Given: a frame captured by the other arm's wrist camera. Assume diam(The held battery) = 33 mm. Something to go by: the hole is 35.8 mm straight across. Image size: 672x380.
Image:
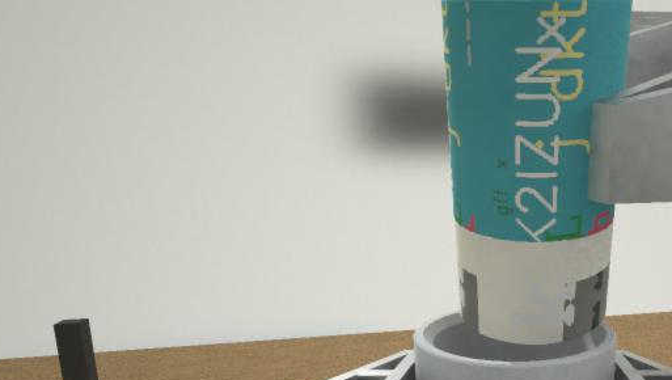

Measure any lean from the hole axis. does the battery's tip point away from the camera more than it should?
yes
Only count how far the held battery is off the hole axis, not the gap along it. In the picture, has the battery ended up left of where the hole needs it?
No
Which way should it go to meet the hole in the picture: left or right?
Left
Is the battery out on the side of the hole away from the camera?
Yes
